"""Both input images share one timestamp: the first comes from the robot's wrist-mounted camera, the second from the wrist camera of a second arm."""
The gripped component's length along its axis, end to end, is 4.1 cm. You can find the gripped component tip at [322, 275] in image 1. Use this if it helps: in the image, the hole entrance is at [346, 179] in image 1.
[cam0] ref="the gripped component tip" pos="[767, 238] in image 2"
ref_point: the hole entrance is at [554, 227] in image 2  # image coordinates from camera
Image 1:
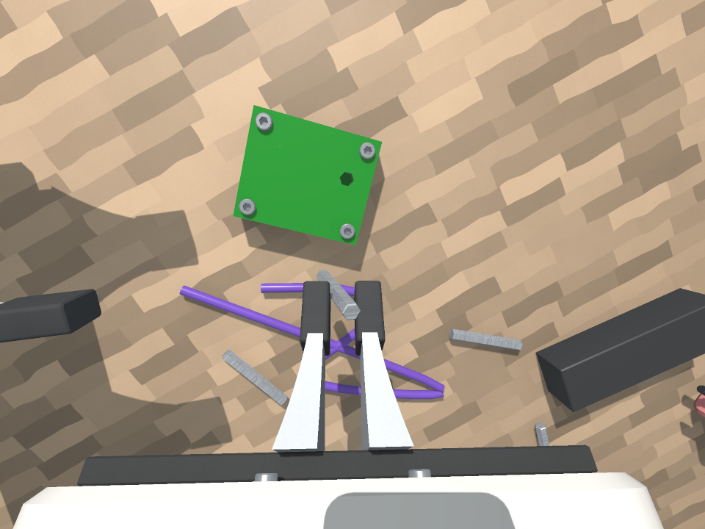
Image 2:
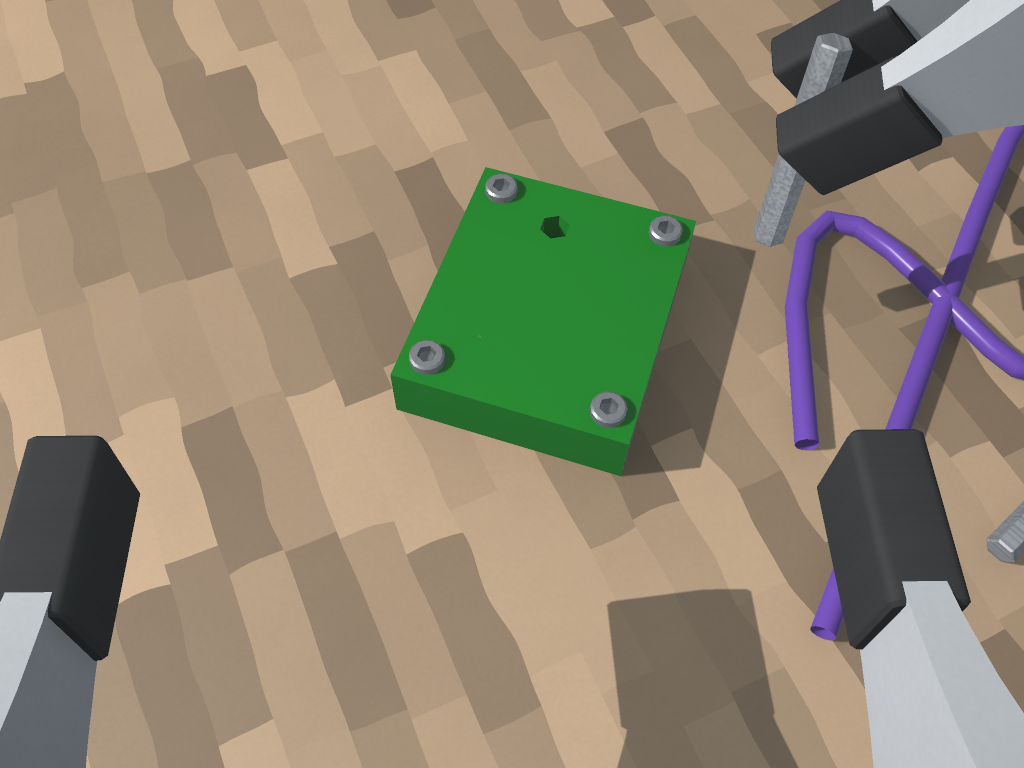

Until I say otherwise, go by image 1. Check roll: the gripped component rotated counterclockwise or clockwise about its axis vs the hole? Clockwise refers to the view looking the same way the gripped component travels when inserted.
Counterclockwise

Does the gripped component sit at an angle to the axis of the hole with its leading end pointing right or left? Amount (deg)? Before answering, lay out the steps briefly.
Leading end at [322, 275]
30 mm back along its center line: [342, 300]
If it were straight, that would be at [323, 296]
The difference has a component of 18.5 px right
At about 2.94 px/mm, that's 18.5 / 2.94 = 6.3 mm
Its tail end leans asin(6.3 / 30) = 12° that way, so its leading end points left
Final answer: Left, 12 degrees

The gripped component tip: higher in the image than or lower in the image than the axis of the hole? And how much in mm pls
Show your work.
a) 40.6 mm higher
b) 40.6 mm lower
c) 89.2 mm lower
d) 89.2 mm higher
Leading end at [322, 275], hole at [346, 179]
Gap along the axis ≈ 14.4 mm
Pushed straight in, it lands at [322, 268]
Its miss has a component of 89.3 px down in the image
Scale that way ≈ 2.2 px/mm
Offset = 89.3 / 2.2 = 40.6 mm
Final answer: b

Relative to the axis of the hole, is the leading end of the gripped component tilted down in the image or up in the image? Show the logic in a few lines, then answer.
Leading end at [322, 275]
30 mm back along its center line: [342, 300]
If it were straight, that would be at [323, 296]
The difference has a component of 4.7 px down in the image
At about 2.82 px/mm, that's 4.7 / 2.82 = 1.7 mm
Its tail end leans asin(1.7 / 30) = 3° that way, so its leading end points up in the image
Final answer: Up
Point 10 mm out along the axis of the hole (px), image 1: [348, 178]
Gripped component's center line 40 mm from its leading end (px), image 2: [834, 45]
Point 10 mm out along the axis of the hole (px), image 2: [557, 195]
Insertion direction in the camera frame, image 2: [-0.01, 0.51, 0.86]
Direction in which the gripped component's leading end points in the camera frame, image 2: [-0.08, 0.67, 0.73]
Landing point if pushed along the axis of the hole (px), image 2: [751, 283]

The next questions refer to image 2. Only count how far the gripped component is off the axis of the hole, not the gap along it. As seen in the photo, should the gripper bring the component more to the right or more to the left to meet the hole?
It should bring it more to the left.

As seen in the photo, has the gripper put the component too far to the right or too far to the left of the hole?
It has put it too far to the right.
